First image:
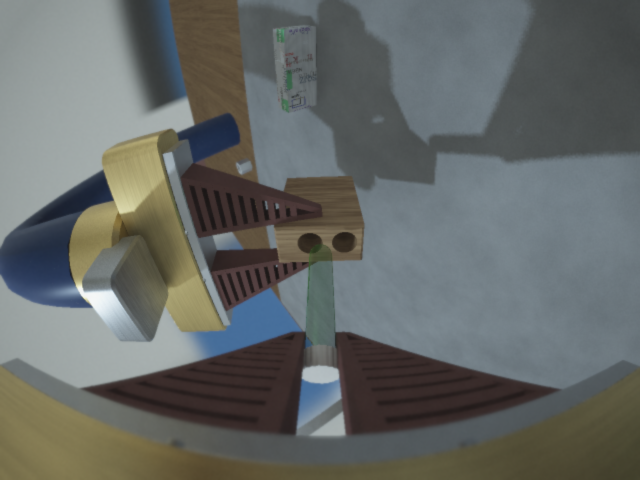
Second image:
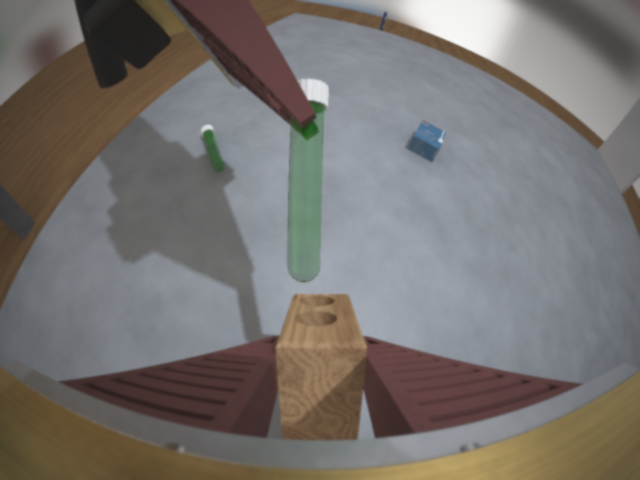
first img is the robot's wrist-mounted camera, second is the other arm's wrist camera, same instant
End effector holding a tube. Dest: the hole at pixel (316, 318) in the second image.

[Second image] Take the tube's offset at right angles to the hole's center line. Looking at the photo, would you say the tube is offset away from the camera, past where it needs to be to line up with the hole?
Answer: Yes
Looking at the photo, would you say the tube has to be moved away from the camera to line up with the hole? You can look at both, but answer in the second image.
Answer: No
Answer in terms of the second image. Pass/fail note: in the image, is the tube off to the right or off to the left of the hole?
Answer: Off to the left
